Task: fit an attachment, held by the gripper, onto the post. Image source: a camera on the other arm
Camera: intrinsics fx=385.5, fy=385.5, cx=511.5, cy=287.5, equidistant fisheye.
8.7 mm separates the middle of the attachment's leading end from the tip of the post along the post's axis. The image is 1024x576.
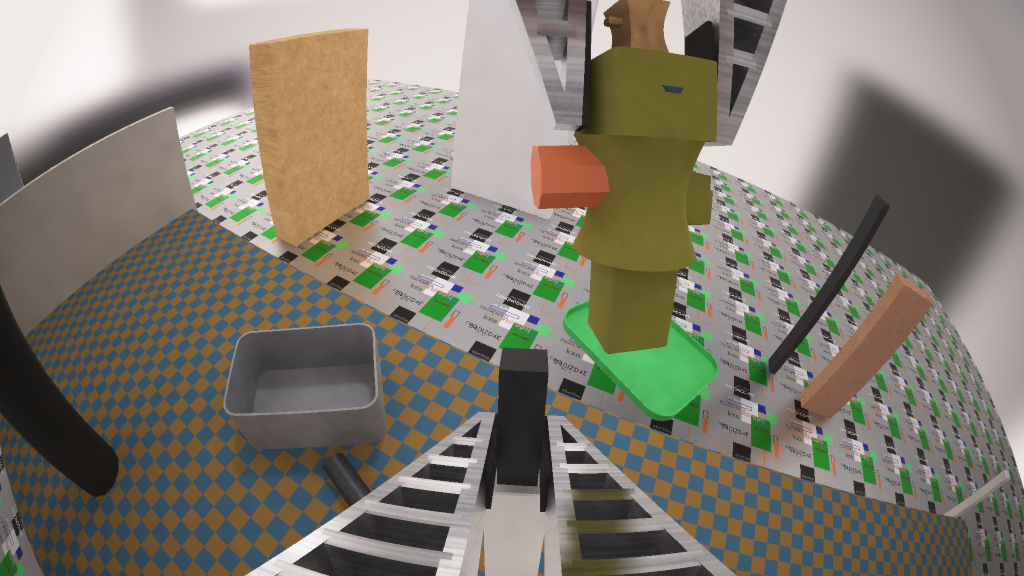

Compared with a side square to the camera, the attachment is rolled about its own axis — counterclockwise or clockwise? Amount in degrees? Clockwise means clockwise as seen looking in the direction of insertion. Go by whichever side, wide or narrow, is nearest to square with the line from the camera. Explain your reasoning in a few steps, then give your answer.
Across its leading end, its midline runs from (595, 337) to (654, 331)
Square to the camera, that would run from (594, 330) to (657, 337)
So it's rolled about 24° counterclockwise
Answer: Counterclockwise, 24°
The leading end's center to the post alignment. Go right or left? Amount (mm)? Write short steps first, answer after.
Leading end at (626, 334), post at (524, 359)
Gap along the axis ≈ 8.7 mm
Pushed straight on, it lands at (621, 363)
Its miss has a component of 97.2 px right
Scale that way ≈ 3.77 px/mm
Offset = 97.2 / 3.77 = 25.8 mm
Answer: Left, 25.8 mm
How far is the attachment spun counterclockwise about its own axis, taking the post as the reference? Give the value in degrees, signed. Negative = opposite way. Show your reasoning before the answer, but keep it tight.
Across its leading end, its midline runs from (595, 337) to (654, 331)
Matched to the post, that would run from (594, 335) to (656, 333)
So it's rolled about 9° counterclockwise
Answer: 9
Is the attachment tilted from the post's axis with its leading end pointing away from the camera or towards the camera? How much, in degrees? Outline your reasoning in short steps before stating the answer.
If it were straight, the attachment would be seen about 66° from end-on
It's seen about 61° from end-on
Its rear end leans 66 - 61 = 5° towards the camera, so its leading end points away from the camera
Answer: Away, 5°
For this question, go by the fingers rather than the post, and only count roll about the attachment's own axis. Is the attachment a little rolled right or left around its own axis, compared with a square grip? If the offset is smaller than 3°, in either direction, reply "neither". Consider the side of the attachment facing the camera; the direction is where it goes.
Right
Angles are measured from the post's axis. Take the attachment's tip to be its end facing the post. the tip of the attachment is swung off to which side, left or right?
right
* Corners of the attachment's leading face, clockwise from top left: (586, 322), (642, 317), (668, 347), (605, 355)
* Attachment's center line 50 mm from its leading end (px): (638, 132)
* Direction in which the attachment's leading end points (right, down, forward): [0.03, 0.92, 0.39]
